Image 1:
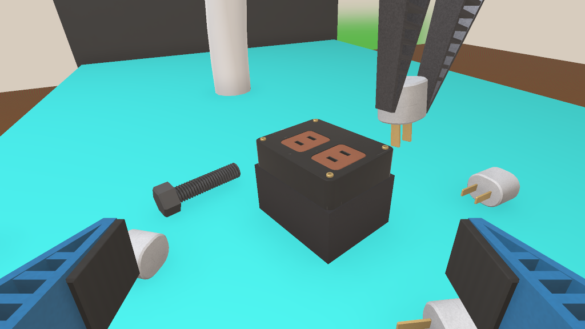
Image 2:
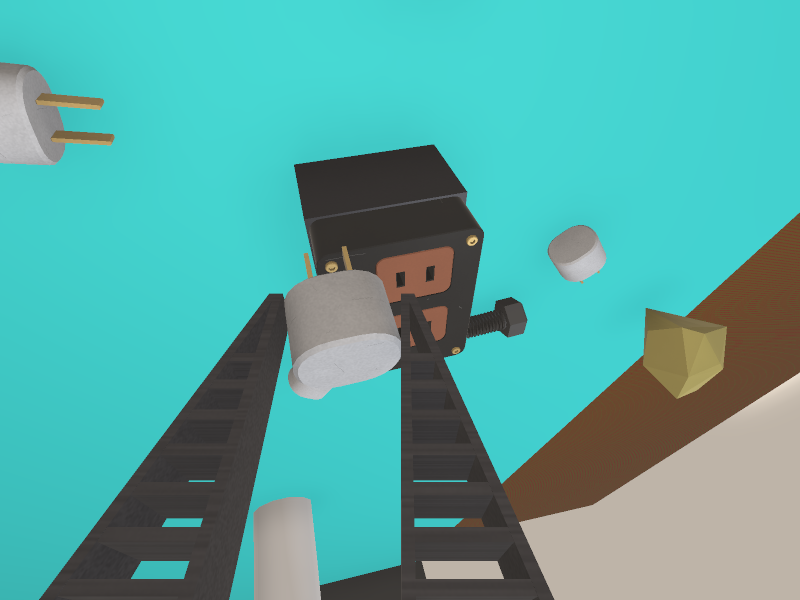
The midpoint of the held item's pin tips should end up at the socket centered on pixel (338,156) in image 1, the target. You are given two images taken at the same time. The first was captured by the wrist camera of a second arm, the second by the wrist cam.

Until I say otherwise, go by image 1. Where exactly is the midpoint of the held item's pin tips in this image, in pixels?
x=401, y=143
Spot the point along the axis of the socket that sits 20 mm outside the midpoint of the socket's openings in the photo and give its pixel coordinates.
x=339, y=129
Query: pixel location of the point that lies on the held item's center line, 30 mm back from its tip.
x=401, y=100
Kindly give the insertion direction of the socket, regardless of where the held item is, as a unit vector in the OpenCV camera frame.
[0.04, 0.87, 0.49]
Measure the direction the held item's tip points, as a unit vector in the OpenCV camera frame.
[0.12, 0.91, 0.40]
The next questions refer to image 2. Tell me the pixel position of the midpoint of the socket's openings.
x=415, y=276
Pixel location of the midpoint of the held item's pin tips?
x=325, y=255
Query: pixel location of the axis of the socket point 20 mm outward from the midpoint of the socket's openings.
x=430, y=312
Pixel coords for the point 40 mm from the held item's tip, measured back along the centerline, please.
x=348, y=357
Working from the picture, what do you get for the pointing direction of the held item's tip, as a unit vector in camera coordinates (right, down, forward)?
[-0.26, -0.79, 0.56]
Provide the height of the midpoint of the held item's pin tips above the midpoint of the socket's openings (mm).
7.0 mm
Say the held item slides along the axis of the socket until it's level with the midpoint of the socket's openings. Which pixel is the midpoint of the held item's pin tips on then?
x=323, y=242
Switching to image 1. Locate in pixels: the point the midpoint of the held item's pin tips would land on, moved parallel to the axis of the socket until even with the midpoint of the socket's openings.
x=399, y=152
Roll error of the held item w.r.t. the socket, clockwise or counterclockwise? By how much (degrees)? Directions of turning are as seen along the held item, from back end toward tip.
clockwise, 1°
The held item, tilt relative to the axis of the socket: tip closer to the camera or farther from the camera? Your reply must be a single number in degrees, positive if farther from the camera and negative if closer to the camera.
-4
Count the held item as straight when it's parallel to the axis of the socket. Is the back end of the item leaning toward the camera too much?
No
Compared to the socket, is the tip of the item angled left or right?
Right.
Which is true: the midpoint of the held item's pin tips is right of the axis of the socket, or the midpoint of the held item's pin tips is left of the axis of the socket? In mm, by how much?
right, 40.9 mm
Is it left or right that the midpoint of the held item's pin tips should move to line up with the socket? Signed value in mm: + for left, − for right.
40.9
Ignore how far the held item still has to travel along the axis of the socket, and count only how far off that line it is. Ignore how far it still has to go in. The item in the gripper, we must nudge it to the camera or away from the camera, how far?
To the camera, 12.0 mm.
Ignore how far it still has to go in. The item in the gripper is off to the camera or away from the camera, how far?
Away from the camera, 12.0 mm.
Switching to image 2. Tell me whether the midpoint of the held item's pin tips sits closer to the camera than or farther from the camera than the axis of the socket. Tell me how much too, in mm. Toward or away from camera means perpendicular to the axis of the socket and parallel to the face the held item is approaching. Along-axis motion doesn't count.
closer, 31.3 mm
